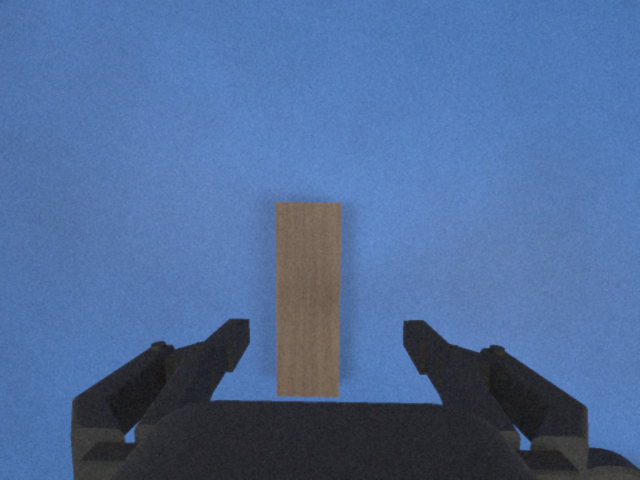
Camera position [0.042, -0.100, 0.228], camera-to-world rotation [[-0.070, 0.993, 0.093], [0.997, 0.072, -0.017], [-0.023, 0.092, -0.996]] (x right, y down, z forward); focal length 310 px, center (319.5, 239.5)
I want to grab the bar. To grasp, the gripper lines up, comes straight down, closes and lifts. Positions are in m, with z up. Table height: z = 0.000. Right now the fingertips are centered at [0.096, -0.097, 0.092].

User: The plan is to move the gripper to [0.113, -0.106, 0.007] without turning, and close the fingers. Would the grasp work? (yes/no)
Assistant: yes

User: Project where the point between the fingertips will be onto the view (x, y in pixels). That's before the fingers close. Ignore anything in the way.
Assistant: [311, 308]

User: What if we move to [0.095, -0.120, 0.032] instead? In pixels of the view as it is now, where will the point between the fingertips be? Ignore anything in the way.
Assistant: [290, 290]

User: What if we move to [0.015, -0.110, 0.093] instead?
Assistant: [307, 143]
